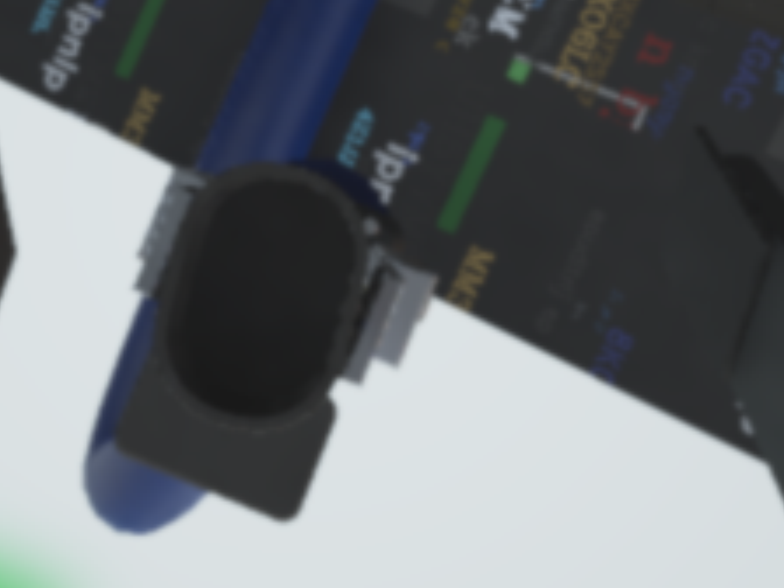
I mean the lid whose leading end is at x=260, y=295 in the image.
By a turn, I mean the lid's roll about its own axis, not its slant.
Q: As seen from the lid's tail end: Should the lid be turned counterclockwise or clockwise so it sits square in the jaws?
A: Counterclockwise

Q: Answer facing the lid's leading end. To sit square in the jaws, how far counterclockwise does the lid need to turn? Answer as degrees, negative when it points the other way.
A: -8

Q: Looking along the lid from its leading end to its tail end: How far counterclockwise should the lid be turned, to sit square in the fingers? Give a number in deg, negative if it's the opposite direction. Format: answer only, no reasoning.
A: -8
